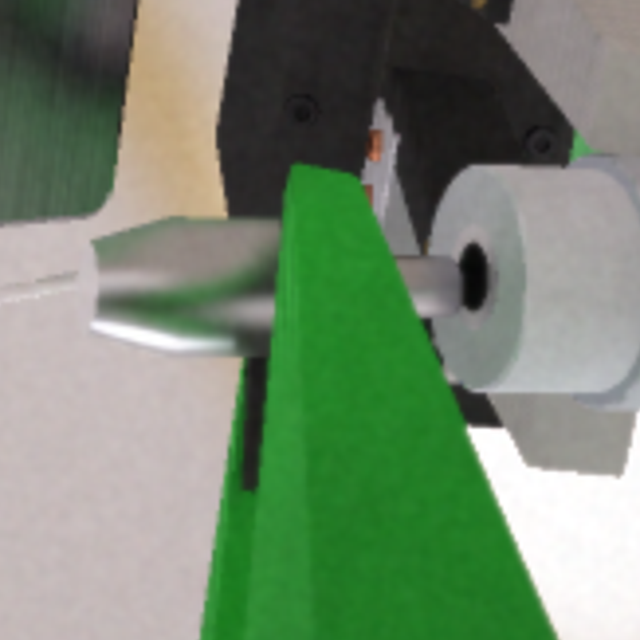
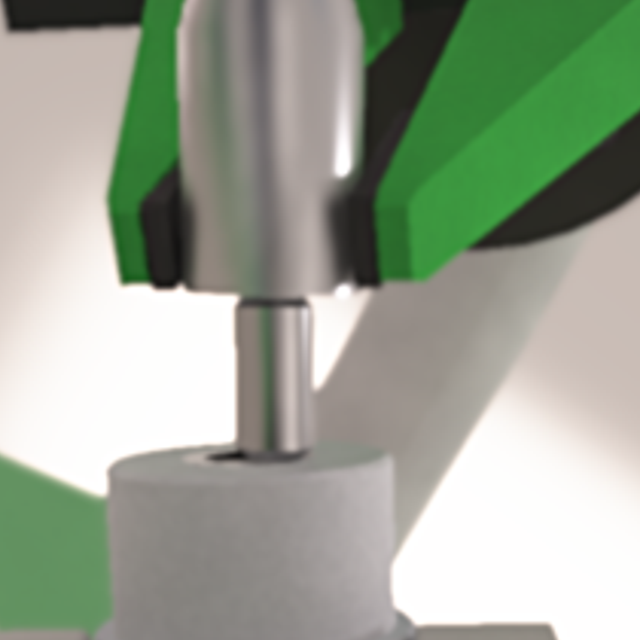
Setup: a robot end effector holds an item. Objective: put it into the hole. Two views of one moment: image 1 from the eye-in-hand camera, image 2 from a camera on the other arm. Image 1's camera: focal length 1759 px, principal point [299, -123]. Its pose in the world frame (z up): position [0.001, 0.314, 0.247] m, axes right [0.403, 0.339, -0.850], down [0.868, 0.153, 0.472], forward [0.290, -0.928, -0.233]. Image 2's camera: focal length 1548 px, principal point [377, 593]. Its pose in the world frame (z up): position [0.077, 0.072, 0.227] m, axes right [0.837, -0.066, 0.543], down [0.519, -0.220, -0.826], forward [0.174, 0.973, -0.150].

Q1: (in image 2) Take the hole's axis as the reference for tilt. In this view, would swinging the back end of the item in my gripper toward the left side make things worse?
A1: No

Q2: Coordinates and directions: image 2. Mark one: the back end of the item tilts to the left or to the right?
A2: right
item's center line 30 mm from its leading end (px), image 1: [134, 287]
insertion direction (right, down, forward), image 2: [0.02, 0.97, 0.22]
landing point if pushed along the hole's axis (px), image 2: [274, 460]
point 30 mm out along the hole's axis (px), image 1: [150, 270]

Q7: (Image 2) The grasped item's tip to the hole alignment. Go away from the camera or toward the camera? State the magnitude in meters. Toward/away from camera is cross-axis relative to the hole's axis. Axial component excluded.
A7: away, 0.0023 m
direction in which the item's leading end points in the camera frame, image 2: [-0.01, 0.97, 0.24]
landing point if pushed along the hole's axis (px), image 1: [459, 286]
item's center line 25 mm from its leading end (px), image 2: [271, 70]
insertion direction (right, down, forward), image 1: [0.93, 0.10, 0.36]
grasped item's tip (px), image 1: [457, 286]
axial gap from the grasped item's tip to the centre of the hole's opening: 0.0002 m
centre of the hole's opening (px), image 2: [249, 456]

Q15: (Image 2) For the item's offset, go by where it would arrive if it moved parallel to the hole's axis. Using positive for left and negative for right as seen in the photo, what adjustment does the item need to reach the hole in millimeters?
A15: +1.7 mm

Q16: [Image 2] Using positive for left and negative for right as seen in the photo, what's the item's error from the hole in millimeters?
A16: -1.7 mm
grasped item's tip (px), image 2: [274, 457]
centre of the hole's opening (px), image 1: [473, 276]
